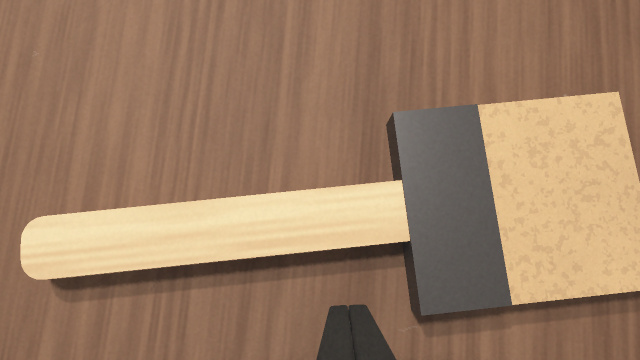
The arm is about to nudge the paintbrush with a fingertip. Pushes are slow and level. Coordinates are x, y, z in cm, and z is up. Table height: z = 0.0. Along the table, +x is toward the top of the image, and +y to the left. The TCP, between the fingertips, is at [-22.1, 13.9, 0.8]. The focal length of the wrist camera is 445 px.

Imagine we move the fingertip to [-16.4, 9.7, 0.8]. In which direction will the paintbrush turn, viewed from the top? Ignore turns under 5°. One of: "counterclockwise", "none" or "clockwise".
none

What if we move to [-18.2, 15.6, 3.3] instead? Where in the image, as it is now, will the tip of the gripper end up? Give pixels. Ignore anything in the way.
[286, 157]

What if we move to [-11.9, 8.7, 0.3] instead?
[492, 0]

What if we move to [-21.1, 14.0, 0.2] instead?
[341, 273]
